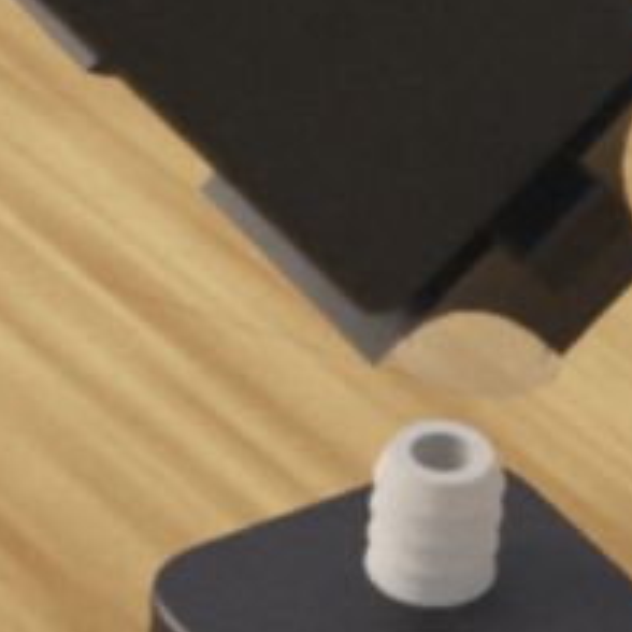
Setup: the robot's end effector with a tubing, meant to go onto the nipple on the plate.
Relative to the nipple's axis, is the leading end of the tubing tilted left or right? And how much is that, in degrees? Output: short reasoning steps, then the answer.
Leading end at (477, 347)
10 mm back along its center line: (490, 260)
If it were straight, that would be at (486, 259)
The difference has a component of 4.2 px right
At about 10.79 px/mm, that's 4.2 / 10.79 = 0.4 mm
Its tail end leans asin(0.4 / 10) = 2° that way, so its leading end points left
So: left, 2 degrees
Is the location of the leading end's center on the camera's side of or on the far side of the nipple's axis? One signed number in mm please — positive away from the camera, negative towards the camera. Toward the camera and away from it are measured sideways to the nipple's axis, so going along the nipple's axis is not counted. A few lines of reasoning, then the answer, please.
Leading end at (477, 347), nipple at (442, 452)
Gap along the axis ≈ 16.6 mm
Pushed straight on, it lands at (462, 488)
Its miss has a component of 34.4 px towards the camera
Scale that way ≈ 6.25 px/mm
Offset = 34.4 / 6.25 = 5.5 mm
So: -5.5
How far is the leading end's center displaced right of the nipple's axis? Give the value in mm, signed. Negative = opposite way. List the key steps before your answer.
Leading end at (477, 347), nipple at (442, 452)
Gap along the axis ≈ 16.6 mm
Pushed straight on, it lands at (462, 488)
Its miss has a component of 24.1 px right
Scale that way ≈ 10.32 px/mm
Offset = 24.1 / 10.32 = 2.3 mm
So: +2.3
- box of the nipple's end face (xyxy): [390, 421, 493, 483]
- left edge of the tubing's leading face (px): (390, 336)
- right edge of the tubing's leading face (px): (564, 359)
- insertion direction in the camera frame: [-0.08, 0.86, 0.50]
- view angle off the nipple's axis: 53 degrees
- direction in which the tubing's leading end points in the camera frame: [-0.12, 0.86, 0.50]
